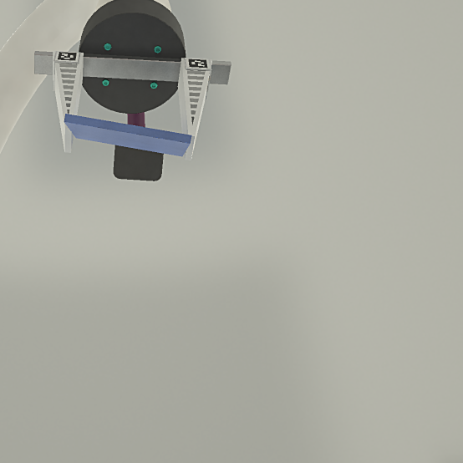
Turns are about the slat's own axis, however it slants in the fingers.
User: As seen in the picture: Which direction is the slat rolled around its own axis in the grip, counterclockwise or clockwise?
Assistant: Clockwise
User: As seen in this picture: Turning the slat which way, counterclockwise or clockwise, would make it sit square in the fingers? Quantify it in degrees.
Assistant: 7° counterclockwise
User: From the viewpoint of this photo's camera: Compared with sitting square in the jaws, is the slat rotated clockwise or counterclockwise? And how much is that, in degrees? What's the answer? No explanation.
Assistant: 7° clockwise
